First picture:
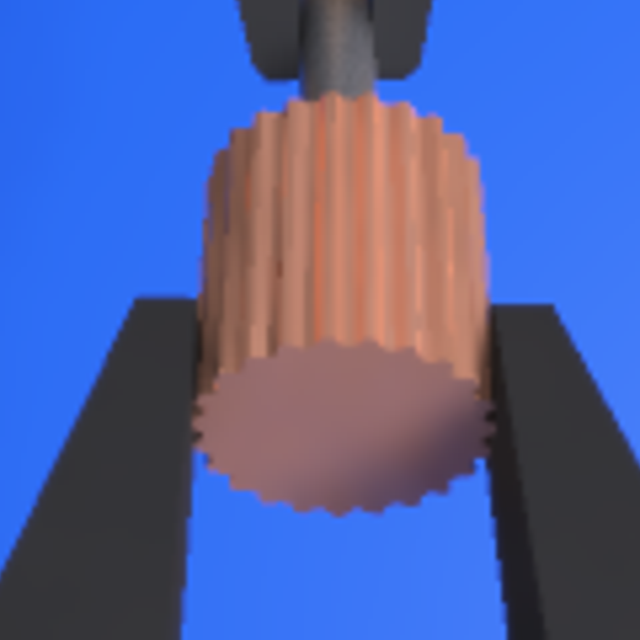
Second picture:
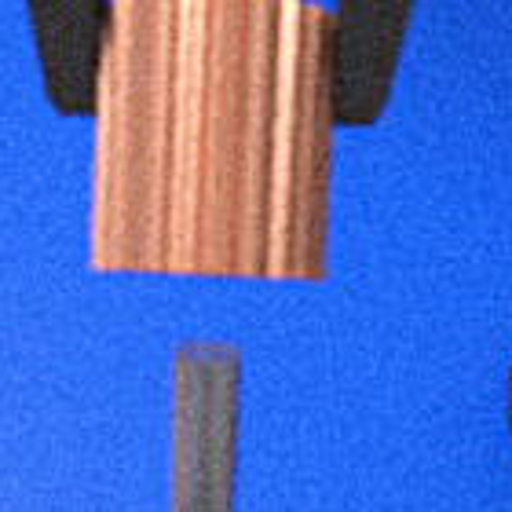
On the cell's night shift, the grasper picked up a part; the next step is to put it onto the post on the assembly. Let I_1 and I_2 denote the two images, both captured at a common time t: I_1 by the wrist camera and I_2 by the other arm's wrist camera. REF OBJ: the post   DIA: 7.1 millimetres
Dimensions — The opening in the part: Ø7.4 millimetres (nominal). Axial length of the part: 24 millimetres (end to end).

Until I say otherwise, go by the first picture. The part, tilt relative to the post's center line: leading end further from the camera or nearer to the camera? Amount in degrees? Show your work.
Leading end at (344, 189)
20 mm back along its center line: (343, 389)
If it were straight, that would be at (349, 332)
The difference has a component of 64.1 px further from the camera
At about 11.15 px/mm, that's 64.1 / 11.15 = 5.7 mm
Its tail end leans asin(5.7 / 20) = 17° that way, so its leading end points nearer to the camera
Answer: nearer, 17 deg
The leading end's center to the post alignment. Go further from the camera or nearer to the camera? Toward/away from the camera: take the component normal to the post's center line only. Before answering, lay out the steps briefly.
The first picture: leading end at (344, 189), post at (340, 166)
The second picture: leading end at (207, 275), post at (206, 351)
Let g be the gap along the axis, d the offset away from the first picture's camera, and s the offset to the right in the first picture
s ≈ 0.2 mm
In the first picture it looks 1.8 mm out along the axis: 0.5 g + 0.86 d = 1.8
In the second picture it looks 7.2 mm out along the axis: 0.94 g + 0.33 d - 0.01 s = 7.2
Solving: g = 8.7 mm, d = -3.0 mm
Answer: further
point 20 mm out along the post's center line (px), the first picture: (345, 298)
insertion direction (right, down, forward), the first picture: [-0.04, -0.50, 0.87]
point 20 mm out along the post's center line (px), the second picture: (212, 148)
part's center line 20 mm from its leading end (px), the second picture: (217, 58)
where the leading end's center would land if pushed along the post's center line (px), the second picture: (205, 361)
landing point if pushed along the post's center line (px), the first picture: (342, 136)
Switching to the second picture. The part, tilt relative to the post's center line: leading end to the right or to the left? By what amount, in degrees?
left, 1 deg
